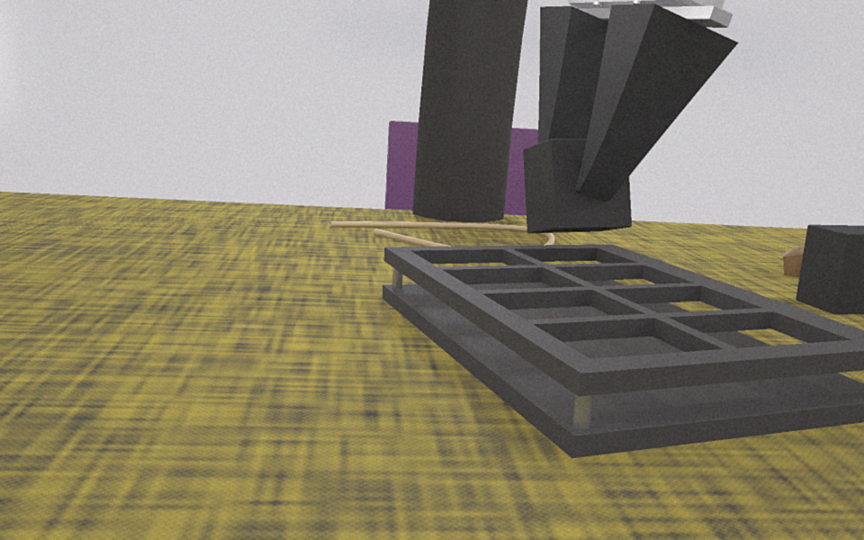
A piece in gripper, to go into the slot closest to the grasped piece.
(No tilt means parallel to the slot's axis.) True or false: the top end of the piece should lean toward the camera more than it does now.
True
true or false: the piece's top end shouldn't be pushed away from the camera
true
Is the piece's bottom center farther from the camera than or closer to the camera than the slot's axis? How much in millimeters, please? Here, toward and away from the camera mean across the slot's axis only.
Can't tell exactly from this view: probably between 3.0 mm closer and 8.0 mm farther. I'd look again from closer, or from another side.
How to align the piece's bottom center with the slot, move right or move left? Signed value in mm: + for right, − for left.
-1.1
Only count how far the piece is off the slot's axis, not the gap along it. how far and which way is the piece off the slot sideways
1.1 mm right
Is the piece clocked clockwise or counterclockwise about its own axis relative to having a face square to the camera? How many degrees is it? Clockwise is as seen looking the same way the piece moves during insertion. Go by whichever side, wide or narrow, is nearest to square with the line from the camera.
32 degrees counterclockwise
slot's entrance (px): (574, 255)
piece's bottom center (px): (578, 230)
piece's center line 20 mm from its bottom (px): (576, 189)
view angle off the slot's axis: 79 degrees
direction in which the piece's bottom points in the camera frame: [0.05, 1.00, -0.02]
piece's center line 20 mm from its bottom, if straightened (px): (582, 189)
